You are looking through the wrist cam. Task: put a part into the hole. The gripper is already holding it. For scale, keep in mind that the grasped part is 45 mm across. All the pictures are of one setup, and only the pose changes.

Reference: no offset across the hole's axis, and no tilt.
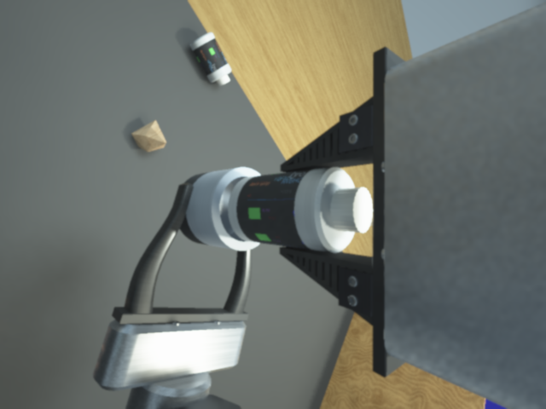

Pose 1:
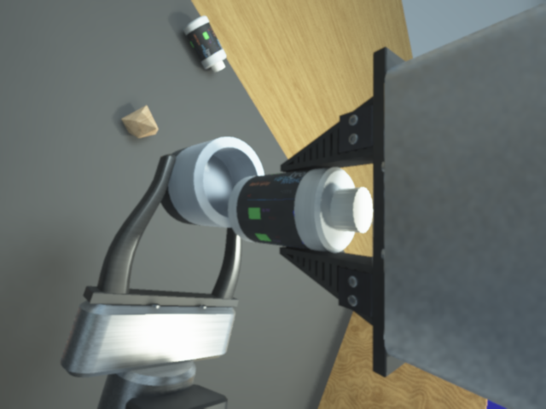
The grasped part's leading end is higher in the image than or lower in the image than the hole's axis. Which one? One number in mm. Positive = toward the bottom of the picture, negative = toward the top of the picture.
18.1
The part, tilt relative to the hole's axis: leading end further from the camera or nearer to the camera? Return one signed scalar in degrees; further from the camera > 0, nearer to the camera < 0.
0
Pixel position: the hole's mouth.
[233, 182]
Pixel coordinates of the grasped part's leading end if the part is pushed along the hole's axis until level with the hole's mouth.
[251, 209]
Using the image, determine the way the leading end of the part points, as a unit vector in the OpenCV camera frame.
[-0.74, 0.01, 0.67]

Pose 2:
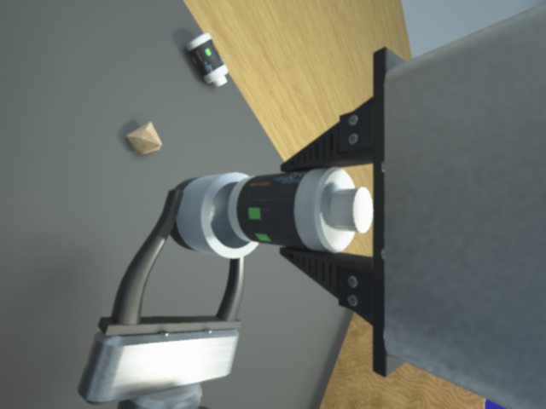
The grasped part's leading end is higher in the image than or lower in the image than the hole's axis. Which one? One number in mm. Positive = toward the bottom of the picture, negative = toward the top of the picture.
-4.5
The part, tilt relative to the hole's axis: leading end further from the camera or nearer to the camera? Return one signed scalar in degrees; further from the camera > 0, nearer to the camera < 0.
0
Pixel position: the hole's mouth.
[238, 215]
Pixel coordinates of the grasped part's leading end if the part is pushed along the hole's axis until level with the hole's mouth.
[245, 208]
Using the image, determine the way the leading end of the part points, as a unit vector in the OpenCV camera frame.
[-0.74, 0.01, 0.67]

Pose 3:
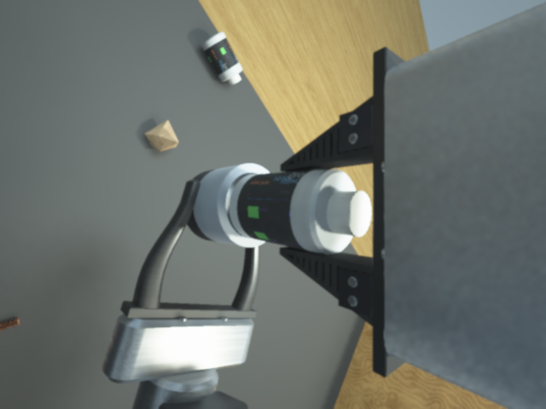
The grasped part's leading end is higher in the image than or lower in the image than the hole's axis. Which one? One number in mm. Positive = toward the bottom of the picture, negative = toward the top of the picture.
0.7
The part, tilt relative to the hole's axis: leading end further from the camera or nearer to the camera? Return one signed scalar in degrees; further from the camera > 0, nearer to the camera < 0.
1
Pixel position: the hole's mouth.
[253, 205]
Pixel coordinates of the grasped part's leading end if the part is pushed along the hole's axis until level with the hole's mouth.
[253, 206]
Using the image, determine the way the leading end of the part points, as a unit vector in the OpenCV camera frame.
[-0.70, -0.04, 0.72]
